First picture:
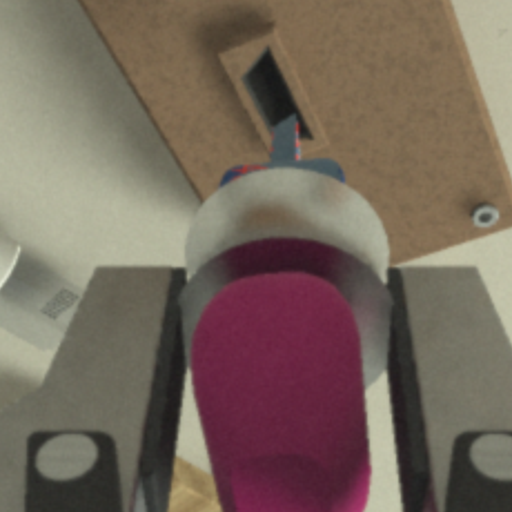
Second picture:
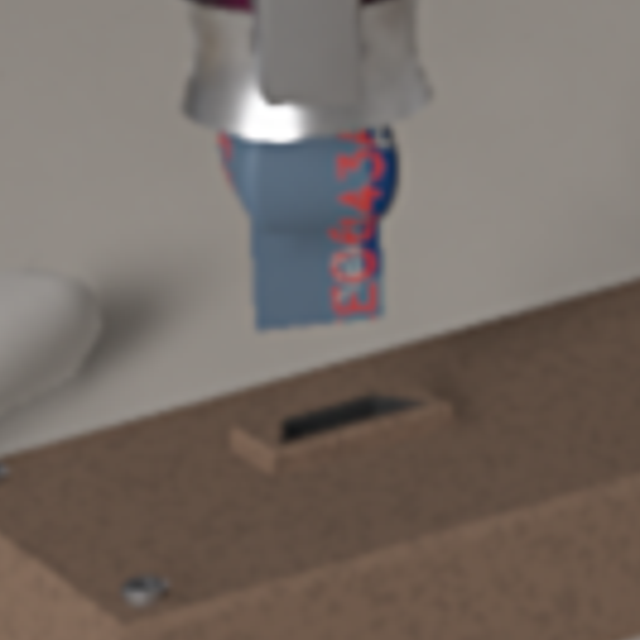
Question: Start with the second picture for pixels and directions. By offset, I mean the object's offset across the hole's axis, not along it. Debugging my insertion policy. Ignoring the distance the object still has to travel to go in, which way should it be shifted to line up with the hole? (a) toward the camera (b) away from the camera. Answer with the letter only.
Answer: b

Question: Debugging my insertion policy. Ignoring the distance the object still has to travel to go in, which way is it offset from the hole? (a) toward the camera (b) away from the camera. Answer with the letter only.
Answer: a

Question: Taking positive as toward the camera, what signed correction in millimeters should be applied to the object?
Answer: -1.9 mm

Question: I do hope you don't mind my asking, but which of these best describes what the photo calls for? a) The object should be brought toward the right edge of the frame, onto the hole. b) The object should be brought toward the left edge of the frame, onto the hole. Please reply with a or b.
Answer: a

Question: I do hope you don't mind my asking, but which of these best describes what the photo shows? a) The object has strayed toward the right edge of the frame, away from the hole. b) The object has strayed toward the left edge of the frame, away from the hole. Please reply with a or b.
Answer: b

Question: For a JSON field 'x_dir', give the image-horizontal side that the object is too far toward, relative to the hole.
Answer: left

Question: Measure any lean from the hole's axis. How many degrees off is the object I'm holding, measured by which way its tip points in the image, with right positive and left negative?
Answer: -2°

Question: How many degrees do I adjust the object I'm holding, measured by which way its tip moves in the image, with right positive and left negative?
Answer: 2°

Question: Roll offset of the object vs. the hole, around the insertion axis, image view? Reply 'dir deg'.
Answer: cw 17

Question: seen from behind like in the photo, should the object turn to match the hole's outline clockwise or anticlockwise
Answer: anticlockwise
